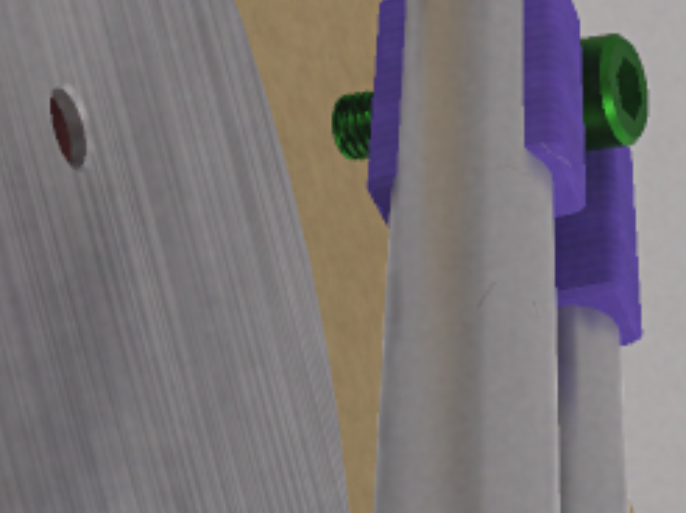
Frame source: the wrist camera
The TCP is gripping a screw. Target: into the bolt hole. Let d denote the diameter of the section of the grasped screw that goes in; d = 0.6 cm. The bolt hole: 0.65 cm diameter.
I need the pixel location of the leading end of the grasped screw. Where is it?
(347,127)
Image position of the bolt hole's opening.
(72,127)
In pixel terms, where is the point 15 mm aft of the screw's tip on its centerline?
(502,106)
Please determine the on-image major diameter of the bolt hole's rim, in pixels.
83
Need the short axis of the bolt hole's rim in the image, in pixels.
33
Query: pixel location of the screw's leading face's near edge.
(331,131)
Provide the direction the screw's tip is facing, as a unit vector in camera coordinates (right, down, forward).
[-0.90, 0.13, 0.42]
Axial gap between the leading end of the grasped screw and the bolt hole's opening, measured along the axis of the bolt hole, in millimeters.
15.5 mm
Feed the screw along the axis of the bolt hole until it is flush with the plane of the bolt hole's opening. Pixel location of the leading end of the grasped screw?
(182,169)
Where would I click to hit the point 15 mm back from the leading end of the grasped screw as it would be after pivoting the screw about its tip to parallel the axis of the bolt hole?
(512,86)
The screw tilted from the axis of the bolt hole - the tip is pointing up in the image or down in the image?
up
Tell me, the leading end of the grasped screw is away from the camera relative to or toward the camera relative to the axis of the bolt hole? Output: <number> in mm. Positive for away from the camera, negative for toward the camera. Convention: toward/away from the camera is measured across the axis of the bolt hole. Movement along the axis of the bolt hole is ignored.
21.4
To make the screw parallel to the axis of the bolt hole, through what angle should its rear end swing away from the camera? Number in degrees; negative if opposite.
15
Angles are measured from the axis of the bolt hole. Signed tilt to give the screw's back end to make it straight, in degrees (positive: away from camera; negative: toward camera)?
+15°
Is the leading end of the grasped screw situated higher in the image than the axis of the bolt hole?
no
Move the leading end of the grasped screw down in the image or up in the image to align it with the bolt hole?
up
